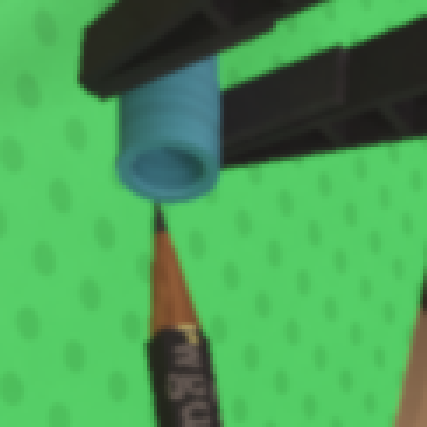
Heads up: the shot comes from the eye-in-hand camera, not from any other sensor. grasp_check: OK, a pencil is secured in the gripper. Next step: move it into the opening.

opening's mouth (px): (168, 172)
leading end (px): (156, 205)
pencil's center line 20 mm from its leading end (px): (173, 316)
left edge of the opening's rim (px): (133, 171)
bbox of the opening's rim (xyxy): [133, 150, 203, 193]
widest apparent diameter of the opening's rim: 70 px
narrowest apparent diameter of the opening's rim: 43 px
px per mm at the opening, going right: 6.1
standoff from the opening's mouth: 7 mm
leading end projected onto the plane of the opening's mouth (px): (156, 168)
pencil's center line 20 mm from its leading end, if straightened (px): (156, 317)
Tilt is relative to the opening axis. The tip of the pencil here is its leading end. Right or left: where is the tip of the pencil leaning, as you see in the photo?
left
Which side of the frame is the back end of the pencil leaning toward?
Right
